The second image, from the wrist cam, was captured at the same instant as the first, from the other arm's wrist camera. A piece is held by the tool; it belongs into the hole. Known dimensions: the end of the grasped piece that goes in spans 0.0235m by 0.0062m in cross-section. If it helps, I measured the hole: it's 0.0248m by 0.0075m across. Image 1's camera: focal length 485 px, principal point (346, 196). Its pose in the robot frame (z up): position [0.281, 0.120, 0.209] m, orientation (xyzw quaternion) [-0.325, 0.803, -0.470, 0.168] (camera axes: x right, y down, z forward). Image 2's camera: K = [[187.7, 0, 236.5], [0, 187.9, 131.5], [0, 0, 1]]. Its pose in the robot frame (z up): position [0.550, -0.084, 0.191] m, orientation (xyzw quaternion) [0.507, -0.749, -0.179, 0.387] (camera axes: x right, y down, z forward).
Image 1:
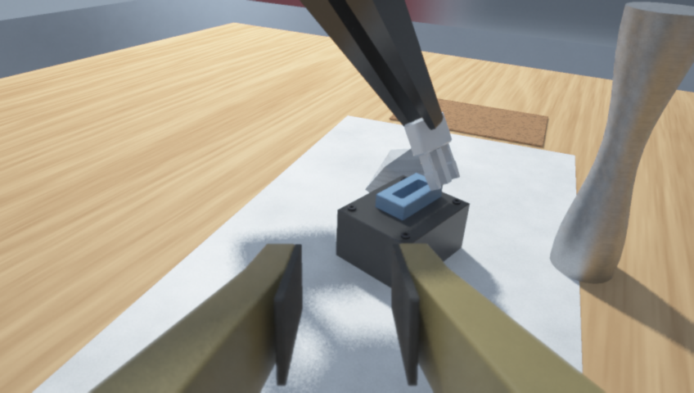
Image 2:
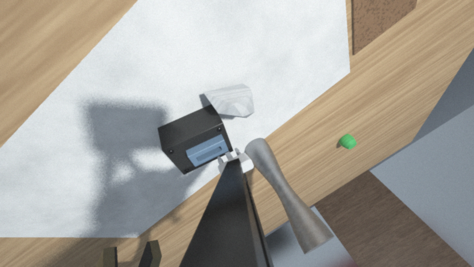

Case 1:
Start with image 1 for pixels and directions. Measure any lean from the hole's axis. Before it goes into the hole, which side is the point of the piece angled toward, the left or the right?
It's angled toward the right.
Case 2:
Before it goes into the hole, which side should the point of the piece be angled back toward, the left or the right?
It should be angled back toward the left.
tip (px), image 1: (445, 183)
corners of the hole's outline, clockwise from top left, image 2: (195, 157), (220, 145), (222, 150), (198, 161)
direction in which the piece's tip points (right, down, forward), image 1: [0.34, 0.93, 0.12]
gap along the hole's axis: 1.9 mm
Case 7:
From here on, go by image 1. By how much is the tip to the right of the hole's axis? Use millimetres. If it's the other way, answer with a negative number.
18.3
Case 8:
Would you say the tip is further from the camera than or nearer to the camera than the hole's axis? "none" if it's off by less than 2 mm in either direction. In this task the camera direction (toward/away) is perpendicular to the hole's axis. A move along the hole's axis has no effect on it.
further
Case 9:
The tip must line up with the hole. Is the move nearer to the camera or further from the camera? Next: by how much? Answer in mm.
7.4 mm nearer
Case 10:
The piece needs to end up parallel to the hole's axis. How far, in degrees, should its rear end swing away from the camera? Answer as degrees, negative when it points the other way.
-18
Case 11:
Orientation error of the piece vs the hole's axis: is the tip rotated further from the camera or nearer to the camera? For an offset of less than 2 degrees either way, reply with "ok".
nearer
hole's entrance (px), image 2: (209, 153)
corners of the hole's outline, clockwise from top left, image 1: (390, 194), (418, 178), (429, 183), (402, 199)
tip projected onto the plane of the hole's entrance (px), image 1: (445, 186)
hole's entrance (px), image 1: (410, 188)
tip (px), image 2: (228, 154)
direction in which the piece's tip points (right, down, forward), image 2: [-0.25, -0.24, 0.94]
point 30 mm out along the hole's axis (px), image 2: (220, 180)
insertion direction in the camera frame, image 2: [-0.40, -0.66, 0.64]
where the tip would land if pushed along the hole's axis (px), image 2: (227, 153)
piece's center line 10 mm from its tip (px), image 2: (230, 158)
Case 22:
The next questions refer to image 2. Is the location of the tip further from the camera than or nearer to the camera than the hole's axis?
further
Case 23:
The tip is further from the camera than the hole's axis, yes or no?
yes
